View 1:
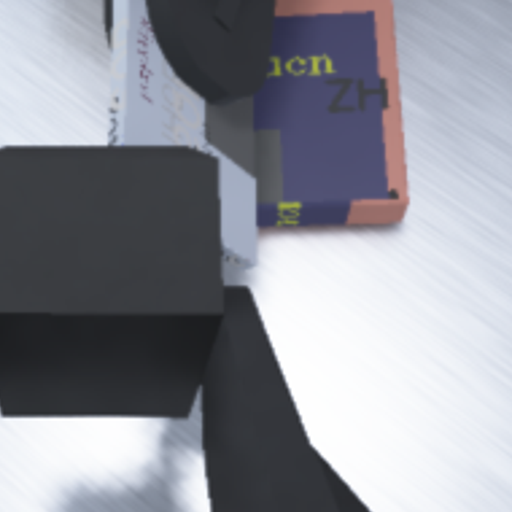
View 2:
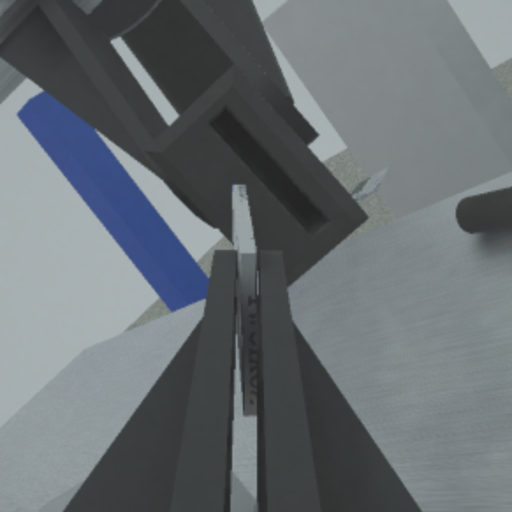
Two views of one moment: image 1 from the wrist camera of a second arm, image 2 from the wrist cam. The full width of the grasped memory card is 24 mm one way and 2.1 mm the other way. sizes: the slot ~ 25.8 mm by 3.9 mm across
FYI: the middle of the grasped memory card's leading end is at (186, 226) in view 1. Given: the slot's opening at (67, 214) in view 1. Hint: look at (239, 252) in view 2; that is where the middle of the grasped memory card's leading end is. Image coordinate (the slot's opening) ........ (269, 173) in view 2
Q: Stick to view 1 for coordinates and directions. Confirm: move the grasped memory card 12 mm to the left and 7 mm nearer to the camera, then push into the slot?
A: Not yet. Tilt the grasped memory card's rear end 7° nearer to the camera, pivoting on its leading end. Roll it 41° anticlockwise, as seen from its rear end. Then make that move, and guide it straight in.
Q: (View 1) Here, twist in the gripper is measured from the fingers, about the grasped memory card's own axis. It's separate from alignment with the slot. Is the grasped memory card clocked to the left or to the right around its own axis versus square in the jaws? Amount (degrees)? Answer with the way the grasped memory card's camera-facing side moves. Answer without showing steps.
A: Right, 2°
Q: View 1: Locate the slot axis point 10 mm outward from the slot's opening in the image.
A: (68, 126)
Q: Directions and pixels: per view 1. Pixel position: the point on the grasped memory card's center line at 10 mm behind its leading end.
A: (187, 148)
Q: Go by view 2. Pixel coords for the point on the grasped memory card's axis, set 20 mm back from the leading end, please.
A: (245, 300)
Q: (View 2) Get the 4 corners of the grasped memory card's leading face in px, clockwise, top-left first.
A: (231, 184), (244, 184), (247, 315), (235, 316)
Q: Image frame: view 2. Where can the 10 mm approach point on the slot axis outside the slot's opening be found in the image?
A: (271, 183)
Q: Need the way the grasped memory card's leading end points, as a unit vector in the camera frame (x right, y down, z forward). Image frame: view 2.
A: [-0.03, -0.36, 0.93]
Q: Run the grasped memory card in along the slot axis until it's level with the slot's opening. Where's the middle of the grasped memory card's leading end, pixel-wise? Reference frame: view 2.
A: (240, 250)
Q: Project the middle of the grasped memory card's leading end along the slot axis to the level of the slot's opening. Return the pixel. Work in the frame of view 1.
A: (187, 240)
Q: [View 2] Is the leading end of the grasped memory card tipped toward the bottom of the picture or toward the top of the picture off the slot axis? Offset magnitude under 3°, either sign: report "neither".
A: Up
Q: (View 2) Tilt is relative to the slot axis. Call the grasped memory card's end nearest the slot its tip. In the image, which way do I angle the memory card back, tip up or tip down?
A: Tip down
